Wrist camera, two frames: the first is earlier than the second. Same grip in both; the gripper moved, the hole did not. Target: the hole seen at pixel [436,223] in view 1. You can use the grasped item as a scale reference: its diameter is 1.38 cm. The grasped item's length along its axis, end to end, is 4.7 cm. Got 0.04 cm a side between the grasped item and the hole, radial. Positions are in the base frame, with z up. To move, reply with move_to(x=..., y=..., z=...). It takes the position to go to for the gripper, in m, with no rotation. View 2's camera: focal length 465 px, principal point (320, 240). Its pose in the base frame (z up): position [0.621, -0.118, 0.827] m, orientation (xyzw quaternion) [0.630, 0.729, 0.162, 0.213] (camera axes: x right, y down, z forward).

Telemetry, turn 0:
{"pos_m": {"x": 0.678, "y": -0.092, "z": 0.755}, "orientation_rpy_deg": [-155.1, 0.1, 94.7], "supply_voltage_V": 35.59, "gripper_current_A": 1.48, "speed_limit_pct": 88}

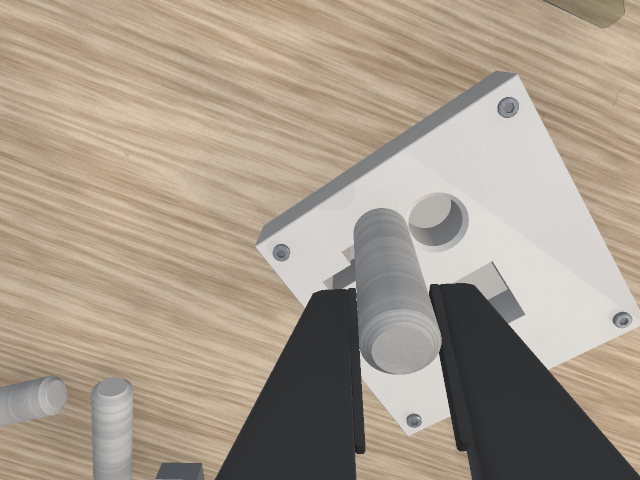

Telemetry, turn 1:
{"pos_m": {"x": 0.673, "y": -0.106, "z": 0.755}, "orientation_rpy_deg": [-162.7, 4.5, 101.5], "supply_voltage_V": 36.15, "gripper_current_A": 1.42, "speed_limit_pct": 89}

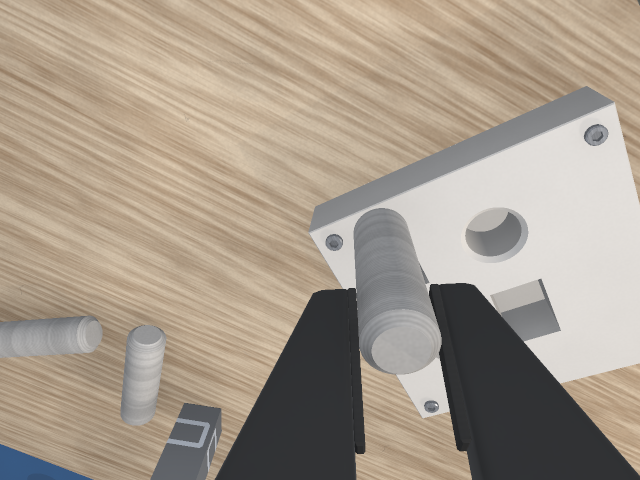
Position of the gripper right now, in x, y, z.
{"x": 0.673, "y": -0.106, "z": 0.755}
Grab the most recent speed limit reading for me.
89%
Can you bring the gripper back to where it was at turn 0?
move_to(x=0.678, y=-0.092, z=0.755)
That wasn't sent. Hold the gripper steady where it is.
move_to(x=0.673, y=-0.106, z=0.755)
